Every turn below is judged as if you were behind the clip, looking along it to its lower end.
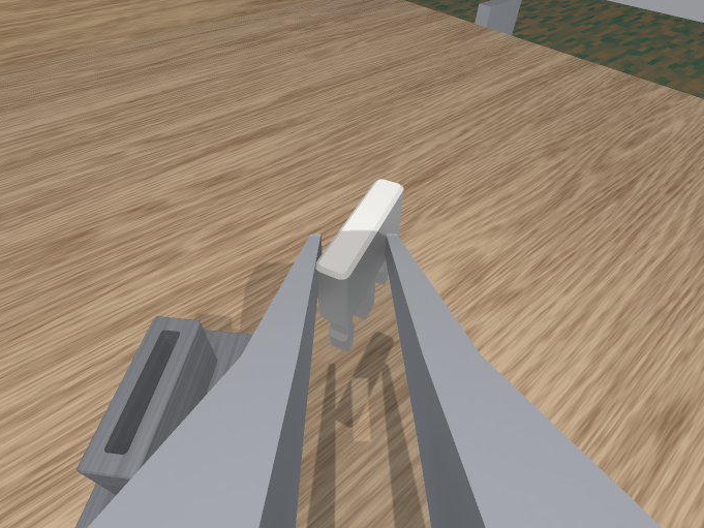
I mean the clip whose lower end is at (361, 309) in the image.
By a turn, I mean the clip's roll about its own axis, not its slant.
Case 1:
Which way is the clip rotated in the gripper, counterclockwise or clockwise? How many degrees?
clockwise, 27 degrees
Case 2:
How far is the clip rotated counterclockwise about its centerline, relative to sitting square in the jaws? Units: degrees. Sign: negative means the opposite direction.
-27
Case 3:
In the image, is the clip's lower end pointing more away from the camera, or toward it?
away
